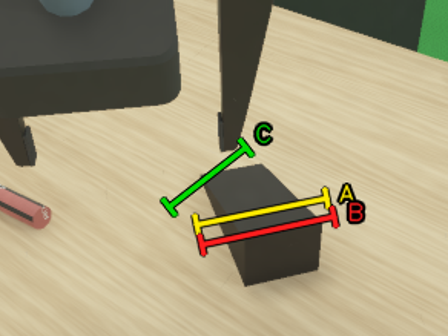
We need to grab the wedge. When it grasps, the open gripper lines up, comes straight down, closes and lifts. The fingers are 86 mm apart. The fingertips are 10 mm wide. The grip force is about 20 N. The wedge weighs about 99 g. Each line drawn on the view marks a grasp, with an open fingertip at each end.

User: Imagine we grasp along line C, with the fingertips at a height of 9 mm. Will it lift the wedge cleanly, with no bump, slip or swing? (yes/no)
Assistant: no
